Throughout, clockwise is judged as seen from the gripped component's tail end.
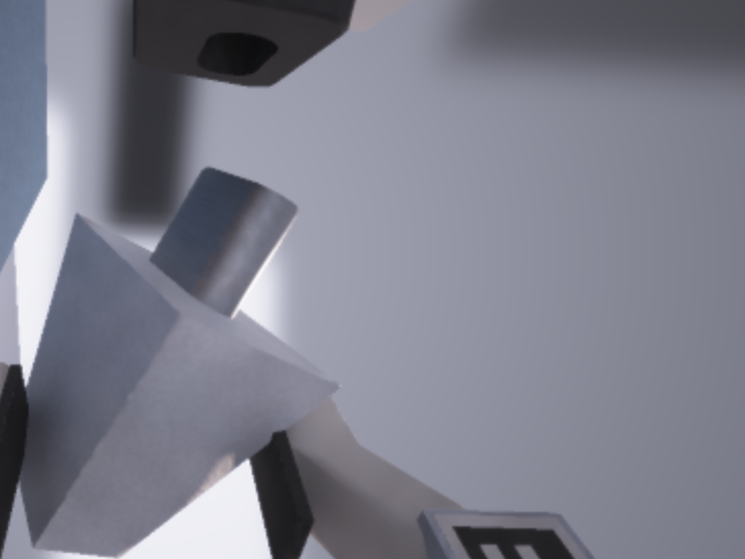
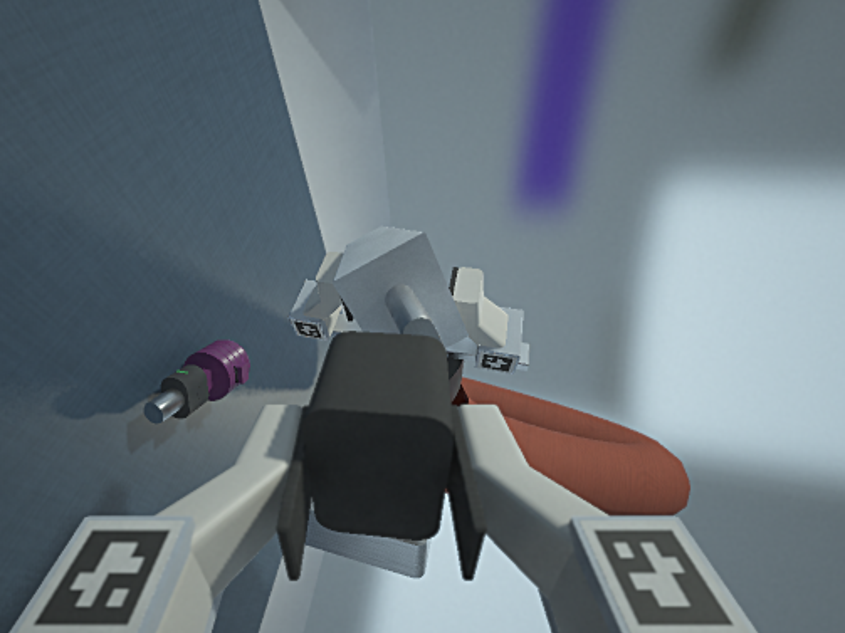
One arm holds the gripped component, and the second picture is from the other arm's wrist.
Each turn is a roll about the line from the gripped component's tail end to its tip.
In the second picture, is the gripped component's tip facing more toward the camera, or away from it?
Toward

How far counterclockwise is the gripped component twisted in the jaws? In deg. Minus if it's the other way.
-25.6

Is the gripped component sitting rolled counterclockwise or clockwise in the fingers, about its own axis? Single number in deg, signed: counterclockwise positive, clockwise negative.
-25.6
